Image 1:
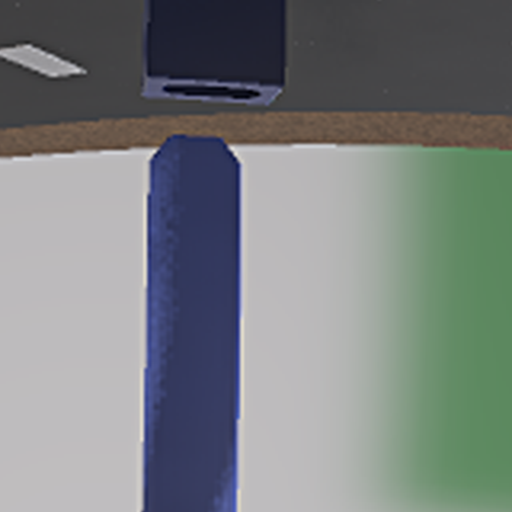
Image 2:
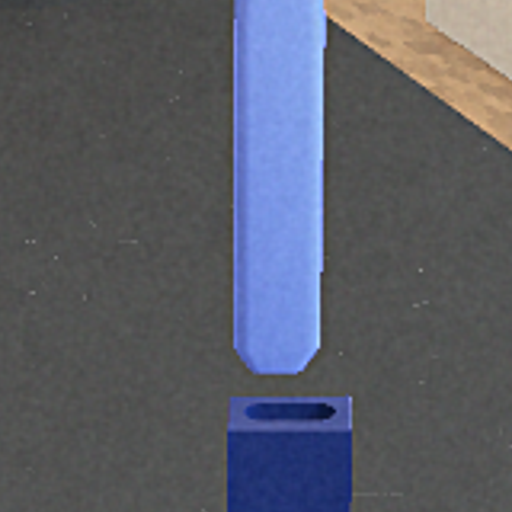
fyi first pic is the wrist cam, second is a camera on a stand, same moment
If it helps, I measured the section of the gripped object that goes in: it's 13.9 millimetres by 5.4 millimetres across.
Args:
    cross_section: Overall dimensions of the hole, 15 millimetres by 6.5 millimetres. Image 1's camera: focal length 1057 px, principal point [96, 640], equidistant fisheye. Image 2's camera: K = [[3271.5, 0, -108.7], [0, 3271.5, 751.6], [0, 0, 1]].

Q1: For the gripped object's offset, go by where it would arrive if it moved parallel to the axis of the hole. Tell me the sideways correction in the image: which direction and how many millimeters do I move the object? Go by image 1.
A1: Right, 2.2 mm

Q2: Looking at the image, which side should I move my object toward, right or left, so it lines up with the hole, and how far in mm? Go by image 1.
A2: Right, 2.2 mm

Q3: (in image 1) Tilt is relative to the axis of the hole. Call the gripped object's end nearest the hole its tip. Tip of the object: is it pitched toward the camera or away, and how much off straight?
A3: Away, 8°
